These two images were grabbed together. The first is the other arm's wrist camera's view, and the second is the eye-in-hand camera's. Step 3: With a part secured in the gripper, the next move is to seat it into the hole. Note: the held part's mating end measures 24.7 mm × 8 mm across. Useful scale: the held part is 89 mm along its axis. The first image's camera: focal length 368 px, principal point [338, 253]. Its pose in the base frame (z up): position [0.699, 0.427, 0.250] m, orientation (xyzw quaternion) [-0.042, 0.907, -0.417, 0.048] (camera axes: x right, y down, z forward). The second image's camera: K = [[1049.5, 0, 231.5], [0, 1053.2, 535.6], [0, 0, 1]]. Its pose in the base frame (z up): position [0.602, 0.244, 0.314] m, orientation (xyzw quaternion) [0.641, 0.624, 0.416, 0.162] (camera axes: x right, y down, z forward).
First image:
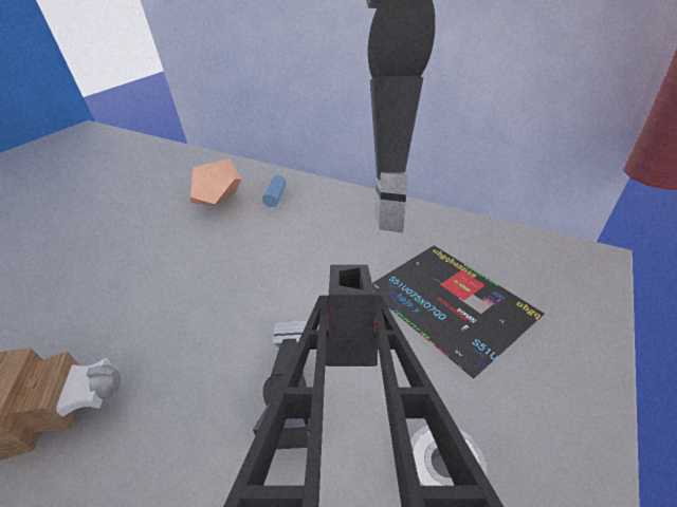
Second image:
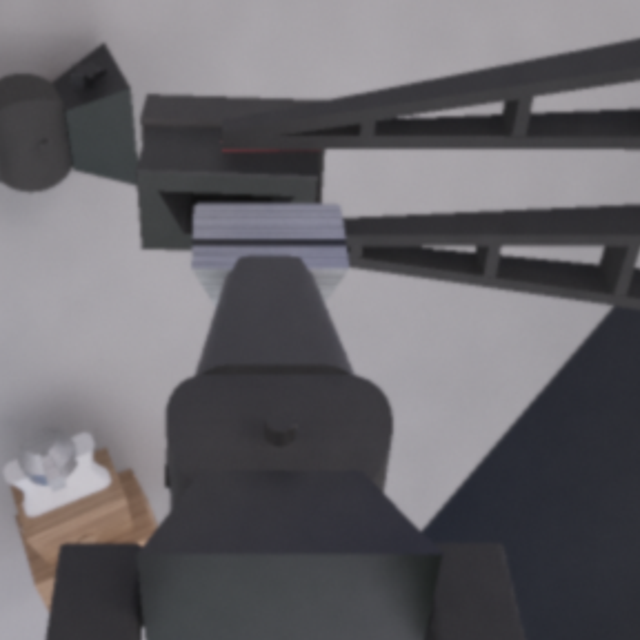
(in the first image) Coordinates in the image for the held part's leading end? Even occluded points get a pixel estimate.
[387, 223]
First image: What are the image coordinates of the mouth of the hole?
[350, 277]
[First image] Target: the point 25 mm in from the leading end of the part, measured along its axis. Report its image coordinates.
[391, 154]
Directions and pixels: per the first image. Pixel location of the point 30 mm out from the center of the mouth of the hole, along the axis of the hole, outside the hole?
[351, 206]
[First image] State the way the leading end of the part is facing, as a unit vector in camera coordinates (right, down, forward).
[-0.01, 0.93, 0.36]
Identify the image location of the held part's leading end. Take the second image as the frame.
[266, 224]
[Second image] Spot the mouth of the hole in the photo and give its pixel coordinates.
[226, 215]
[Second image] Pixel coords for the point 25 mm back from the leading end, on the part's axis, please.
[270, 310]
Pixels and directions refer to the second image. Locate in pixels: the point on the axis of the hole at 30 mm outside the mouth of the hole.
[213, 304]
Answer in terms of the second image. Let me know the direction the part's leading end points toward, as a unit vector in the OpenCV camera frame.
[0.00, -0.73, 0.68]
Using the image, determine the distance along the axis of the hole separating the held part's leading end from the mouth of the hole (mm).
25.0
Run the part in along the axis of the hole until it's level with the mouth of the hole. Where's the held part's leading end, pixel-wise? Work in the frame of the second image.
[273, 153]
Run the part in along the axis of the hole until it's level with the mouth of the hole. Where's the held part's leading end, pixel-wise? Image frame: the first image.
[384, 285]
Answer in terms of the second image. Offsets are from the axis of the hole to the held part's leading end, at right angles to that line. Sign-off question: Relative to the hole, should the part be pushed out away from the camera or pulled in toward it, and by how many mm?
Out away from the camera, 14.1 mm
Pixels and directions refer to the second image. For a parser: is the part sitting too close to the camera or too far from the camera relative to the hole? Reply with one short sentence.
It is too close to the camera.
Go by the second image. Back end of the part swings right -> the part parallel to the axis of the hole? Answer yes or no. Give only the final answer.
No
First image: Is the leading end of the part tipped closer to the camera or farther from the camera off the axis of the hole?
Farther
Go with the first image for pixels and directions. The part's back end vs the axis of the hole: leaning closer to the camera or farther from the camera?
Closer
